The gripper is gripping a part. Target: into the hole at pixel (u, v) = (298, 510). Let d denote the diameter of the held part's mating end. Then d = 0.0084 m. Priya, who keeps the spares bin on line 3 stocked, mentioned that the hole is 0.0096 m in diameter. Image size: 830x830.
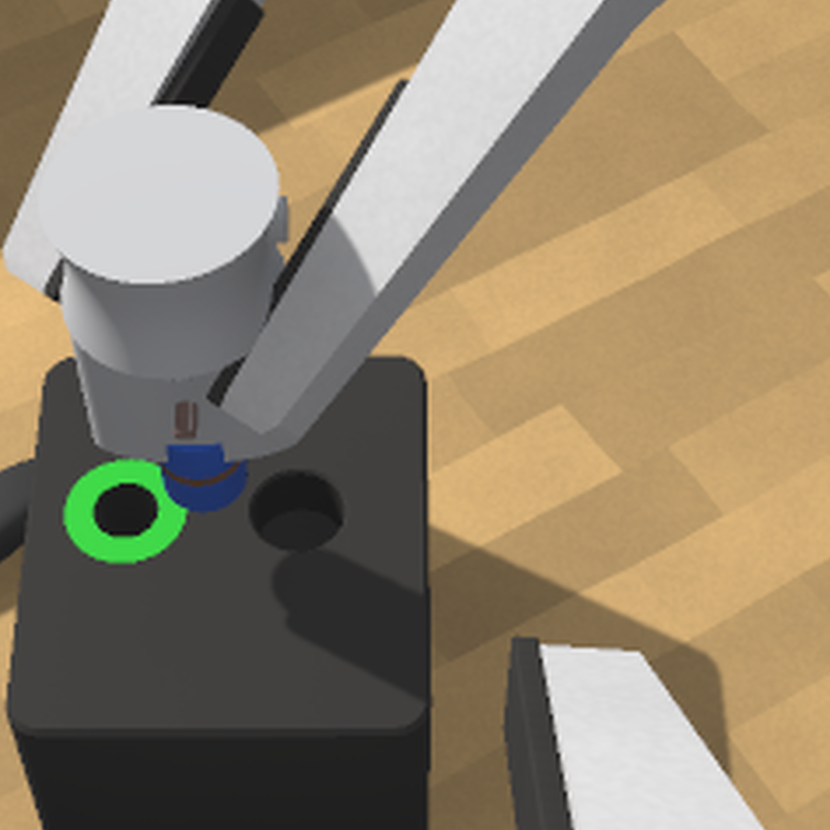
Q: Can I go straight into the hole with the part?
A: Not yet. Shift the part 8.9 mm to the right and 1.5 mm further from the camera. Then guide it straight in.
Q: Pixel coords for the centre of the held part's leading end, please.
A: (205, 478)
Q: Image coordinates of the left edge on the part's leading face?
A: (165, 483)
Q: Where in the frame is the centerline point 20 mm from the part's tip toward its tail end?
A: (185, 353)
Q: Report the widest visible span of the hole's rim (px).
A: 93
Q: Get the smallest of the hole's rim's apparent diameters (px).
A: 78
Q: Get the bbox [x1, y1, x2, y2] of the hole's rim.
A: [252, 471, 344, 549]
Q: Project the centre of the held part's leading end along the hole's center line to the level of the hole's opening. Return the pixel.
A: (212, 531)
